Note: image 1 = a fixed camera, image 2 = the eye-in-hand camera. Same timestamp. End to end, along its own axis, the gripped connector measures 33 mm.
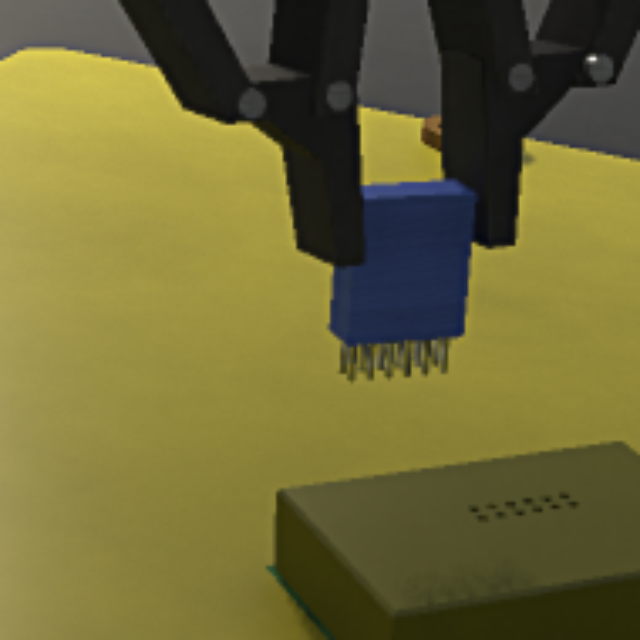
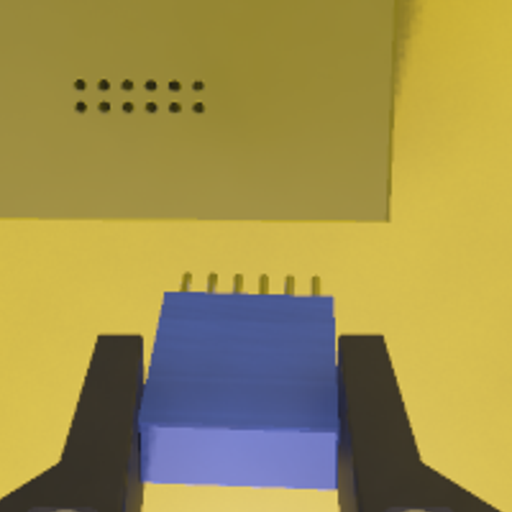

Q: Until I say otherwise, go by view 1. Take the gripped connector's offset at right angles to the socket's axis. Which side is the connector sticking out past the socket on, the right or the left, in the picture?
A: left
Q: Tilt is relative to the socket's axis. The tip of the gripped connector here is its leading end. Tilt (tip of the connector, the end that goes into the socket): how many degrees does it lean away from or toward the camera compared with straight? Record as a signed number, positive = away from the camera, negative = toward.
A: -2°
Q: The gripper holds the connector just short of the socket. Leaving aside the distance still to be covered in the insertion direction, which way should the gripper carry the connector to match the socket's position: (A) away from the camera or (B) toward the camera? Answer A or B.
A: B
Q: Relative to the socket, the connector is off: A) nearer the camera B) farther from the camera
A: B
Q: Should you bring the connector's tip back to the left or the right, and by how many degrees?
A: The right, 2°
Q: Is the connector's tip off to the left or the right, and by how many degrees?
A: The left, 2°
